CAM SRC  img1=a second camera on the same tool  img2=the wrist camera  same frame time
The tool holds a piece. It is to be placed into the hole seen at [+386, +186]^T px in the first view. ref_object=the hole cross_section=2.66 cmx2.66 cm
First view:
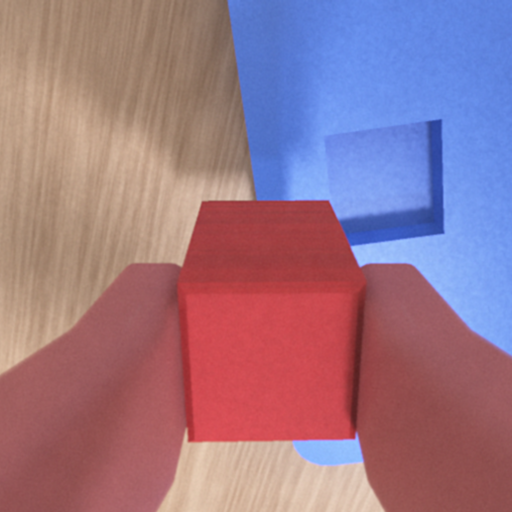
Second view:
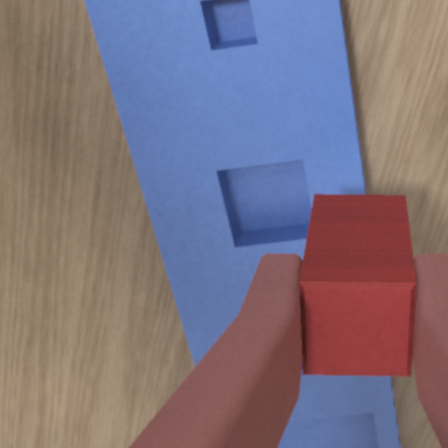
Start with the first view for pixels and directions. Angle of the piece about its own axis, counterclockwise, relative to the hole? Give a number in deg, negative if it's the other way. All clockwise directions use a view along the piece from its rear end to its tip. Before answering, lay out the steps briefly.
Across its tip, its midline runs from (210, 260) to (320, 259)
Matched to the hole, that would run from (211, 267) to (320, 252)
So it's rolled about 8° clockwise
=> -8
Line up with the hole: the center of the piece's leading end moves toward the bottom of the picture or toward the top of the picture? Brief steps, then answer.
Tip at (265, 259), hole at (386, 186)
Gap along the axis ≈ 34.0 mm
Pushed straight in, it lands at (266, 216)
Its miss has a component of 30.1 px toward the bottom of the picture
Scale that way ≈ 4.24 px/mm
Offset = 30.1 / 4.24 = 7.1 mm
=> up
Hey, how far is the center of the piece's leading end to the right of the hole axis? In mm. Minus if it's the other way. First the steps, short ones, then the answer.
Tip at (265, 259), hole at (386, 186)
Gap along the axis ≈ 34.0 mm
Pushed straight in, it lands at (266, 216)
Its miss has a component of 118.2 px left
Scale that way ≈ 4.22 px/mm
Offset = 118.2 / 4.22 = 28.0 mm
=> -28.0
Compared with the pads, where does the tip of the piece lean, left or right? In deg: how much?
1° left
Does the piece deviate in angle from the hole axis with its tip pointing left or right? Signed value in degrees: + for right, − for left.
-1
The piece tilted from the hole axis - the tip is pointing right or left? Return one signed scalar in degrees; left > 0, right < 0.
+1
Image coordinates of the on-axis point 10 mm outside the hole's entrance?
(393, 195)
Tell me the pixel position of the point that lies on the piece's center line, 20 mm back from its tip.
(268, 297)
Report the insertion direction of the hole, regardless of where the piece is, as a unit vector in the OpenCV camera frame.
[0.00, -0.44, 0.90]
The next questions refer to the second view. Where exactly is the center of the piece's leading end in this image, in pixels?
(359, 233)
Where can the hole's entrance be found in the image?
(267, 205)
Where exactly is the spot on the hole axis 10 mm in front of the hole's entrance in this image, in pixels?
(264, 218)
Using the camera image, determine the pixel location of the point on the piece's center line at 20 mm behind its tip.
(358, 270)
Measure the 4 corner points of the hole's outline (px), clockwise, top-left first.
(216, 170), (302, 159), (316, 237), (234, 247)
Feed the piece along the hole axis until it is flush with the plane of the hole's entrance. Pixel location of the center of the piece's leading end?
(357, 183)
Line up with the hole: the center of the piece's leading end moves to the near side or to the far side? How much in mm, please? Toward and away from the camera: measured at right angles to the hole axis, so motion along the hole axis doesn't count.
10.5 mm to the far side
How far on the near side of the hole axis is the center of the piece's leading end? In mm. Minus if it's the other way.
+10.5
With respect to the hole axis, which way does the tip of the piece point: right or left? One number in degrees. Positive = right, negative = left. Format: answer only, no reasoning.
+1
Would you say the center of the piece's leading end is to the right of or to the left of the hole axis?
right
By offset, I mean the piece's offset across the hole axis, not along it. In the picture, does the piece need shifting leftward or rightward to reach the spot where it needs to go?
It needs shifting leftward.
